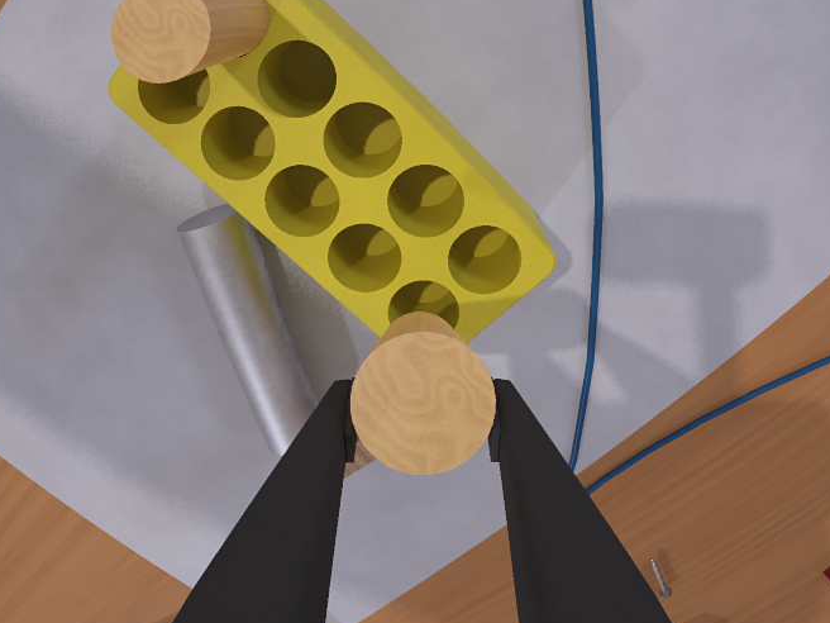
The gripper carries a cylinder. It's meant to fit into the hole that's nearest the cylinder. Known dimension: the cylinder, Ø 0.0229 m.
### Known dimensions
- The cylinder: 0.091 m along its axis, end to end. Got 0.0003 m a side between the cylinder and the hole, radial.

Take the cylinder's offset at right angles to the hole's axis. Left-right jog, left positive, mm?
-1 mm

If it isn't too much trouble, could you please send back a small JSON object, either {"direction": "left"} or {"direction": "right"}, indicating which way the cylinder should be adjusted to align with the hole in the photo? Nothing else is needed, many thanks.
{"direction": "right"}

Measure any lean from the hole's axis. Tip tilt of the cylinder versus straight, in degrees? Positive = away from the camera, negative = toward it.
+24°

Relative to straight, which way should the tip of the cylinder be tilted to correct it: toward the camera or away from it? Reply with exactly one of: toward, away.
toward

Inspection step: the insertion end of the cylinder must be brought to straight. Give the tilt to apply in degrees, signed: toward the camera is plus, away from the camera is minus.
24°

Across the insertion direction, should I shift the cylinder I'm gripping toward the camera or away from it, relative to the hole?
I should shift it away from the camera.

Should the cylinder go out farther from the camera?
Yes
